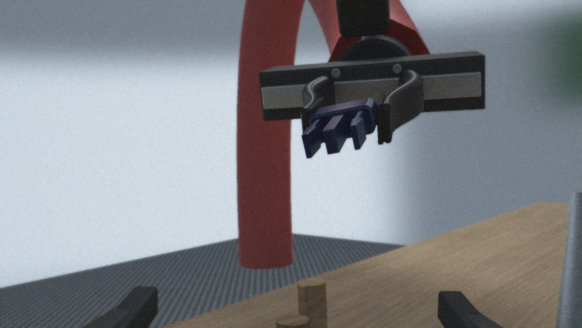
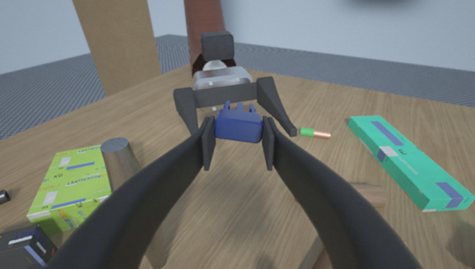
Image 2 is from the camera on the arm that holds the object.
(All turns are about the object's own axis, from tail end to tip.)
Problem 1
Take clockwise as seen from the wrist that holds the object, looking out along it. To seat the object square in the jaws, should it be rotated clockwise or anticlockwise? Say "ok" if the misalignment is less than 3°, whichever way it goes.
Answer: Anticlockwise
